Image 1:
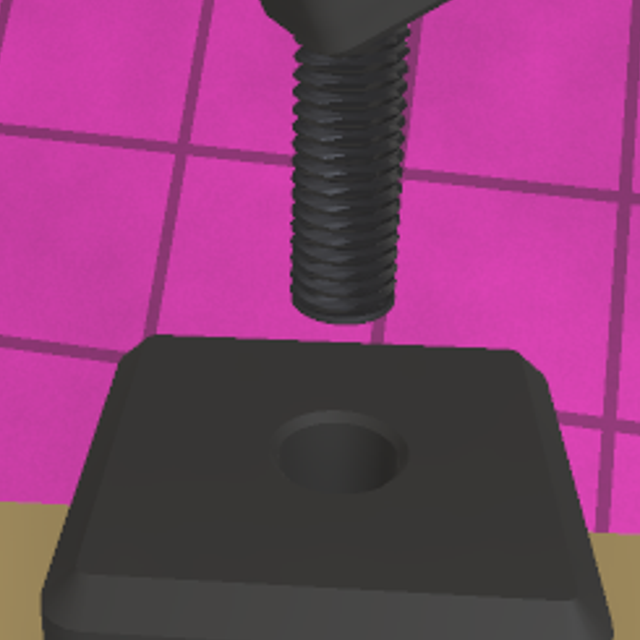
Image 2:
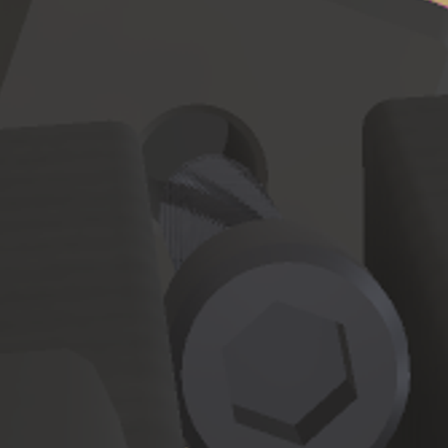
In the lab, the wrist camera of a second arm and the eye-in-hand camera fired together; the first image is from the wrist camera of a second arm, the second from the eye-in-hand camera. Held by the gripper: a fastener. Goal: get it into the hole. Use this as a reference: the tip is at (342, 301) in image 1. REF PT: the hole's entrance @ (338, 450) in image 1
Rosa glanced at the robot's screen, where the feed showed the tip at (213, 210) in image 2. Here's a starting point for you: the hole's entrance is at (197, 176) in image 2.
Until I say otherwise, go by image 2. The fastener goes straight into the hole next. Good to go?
Yes. It's lined up and straight, so guide it straight in.
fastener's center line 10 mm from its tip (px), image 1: (348, 132)
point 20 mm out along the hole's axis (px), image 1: (350, 133)
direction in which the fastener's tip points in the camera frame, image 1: [0.00, 0.91, 0.41]
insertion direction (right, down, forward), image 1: [0.00, 0.91, 0.41]
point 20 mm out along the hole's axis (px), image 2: (230, 246)
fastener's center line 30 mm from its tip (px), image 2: (282, 358)
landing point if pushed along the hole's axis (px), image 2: (197, 178)
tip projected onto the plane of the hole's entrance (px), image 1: (336, 450)
